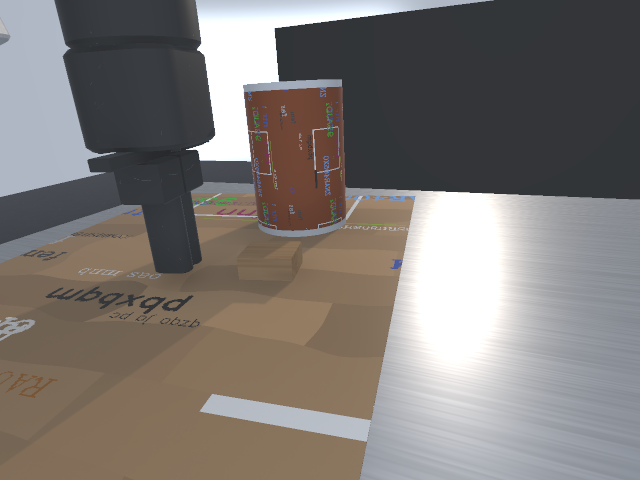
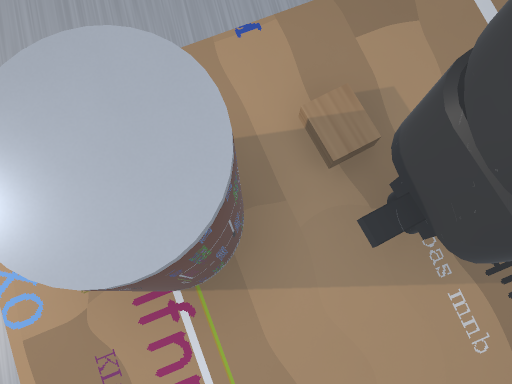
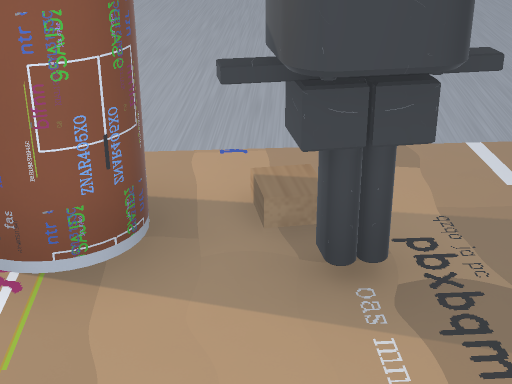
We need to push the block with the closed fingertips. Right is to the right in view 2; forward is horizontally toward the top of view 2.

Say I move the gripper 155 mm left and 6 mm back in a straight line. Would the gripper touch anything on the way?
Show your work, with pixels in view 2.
Path of the gripper's tip: (414, 206) to (101, 218)
Height above the table: 8 mm to 8 mm
After 45 mm, the body of the gripper hits the can at (225, 223).
Answer: Yes.
